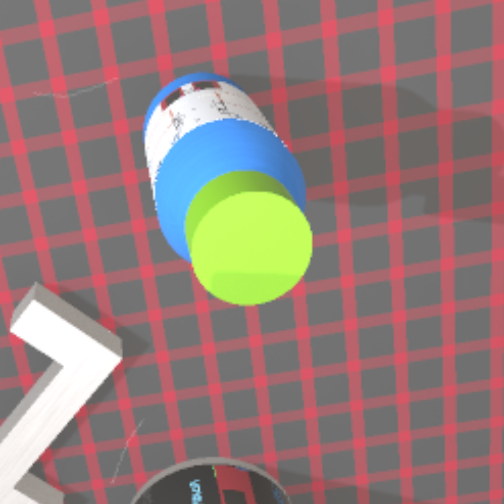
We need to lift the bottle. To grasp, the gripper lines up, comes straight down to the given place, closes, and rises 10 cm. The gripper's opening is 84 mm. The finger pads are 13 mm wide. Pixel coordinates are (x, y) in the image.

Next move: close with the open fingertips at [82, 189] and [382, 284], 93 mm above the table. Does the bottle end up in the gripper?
Yes.
